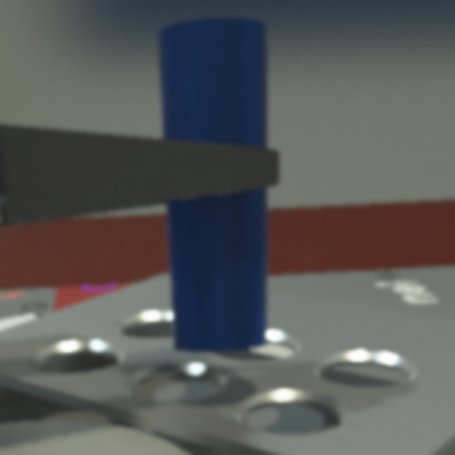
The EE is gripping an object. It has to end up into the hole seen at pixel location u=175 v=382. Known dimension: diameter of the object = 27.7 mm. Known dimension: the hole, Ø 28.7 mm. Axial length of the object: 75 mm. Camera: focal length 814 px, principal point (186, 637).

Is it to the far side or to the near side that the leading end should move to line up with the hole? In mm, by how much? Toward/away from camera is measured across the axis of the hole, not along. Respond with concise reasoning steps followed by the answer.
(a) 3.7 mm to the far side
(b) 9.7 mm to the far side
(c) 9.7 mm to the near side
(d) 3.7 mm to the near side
Leading end at (220, 346), hole at (175, 382)
Gap along the axis ≈ 13.7 mm
Pushed straight in, it lands at (220, 392)
Its miss has a component of 11.3 px to the near side
Scale that way ≈ 1.17 px/mm
Offset = 11.3 / 1.17 = 9.7 mm
Answer: b
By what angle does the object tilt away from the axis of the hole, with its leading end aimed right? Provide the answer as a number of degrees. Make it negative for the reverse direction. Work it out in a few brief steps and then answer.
Leading end at (220, 346)
50 mm back along its center line: (215, 147)
If it were straight, that would be at (219, 147)
The difference has a component of 3.6 px left
At about 3.85 px/mm, that's 3.6 / 3.85 = 0.9 mm
Its upper end leans asin(0.9 / 50) = 1° that way, so its leading end points right
Answer: 1
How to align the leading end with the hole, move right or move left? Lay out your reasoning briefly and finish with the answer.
Leading end at (220, 346), hole at (175, 382)
Gap along the axis ≈ 13.7 mm
Pushed straight in, it lands at (220, 392)
Its miss has a component of 44.9 px right
Scale that way ≈ 3.26 px/mm
Offset = 44.9 / 3.26 = 13.8 mm
Answer: Left
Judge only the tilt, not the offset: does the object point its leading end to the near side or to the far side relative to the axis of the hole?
Near side
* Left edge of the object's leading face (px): (173, 348)
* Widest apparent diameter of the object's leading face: 95 px
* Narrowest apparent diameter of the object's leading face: 11 px
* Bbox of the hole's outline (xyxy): [129, 366, 221, 399]
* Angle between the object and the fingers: 90°
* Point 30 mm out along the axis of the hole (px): (171, 279)
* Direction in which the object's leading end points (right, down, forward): [0.05, 0.90, 0.44]
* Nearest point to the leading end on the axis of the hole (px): (173, 337)
